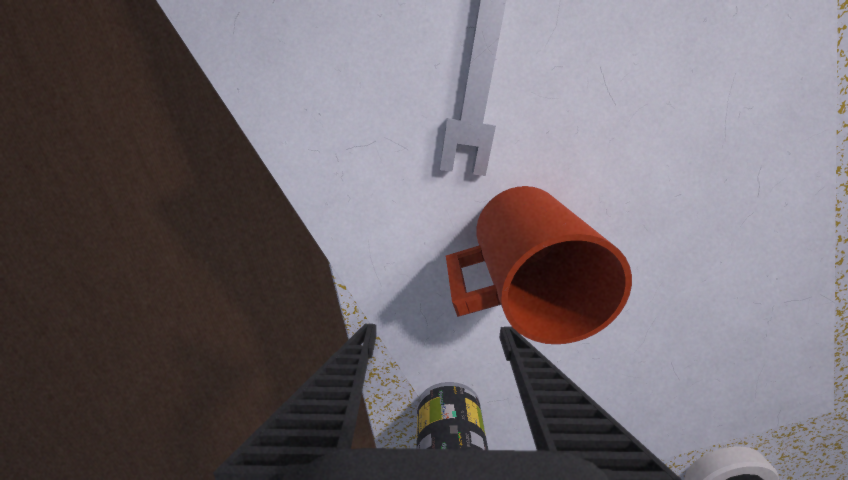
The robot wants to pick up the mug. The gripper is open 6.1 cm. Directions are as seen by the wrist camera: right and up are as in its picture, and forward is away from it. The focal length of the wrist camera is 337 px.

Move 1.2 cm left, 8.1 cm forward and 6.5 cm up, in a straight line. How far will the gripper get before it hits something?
About 3.6 cm

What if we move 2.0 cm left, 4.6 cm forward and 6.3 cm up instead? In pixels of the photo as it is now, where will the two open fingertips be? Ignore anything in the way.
(354, 210) and (451, 212)

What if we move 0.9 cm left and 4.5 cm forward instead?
(371, 310) and (468, 312)

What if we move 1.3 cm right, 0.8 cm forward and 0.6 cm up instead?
(403, 312) and (520, 315)

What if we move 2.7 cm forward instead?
(383, 317) and (489, 319)

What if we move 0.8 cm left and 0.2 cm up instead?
(360, 325) and (483, 328)

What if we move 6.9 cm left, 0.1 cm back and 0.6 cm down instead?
(235, 341) and (359, 343)

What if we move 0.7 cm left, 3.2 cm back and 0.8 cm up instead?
(348, 331) and (500, 334)

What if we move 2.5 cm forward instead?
(382, 317) and (489, 319)
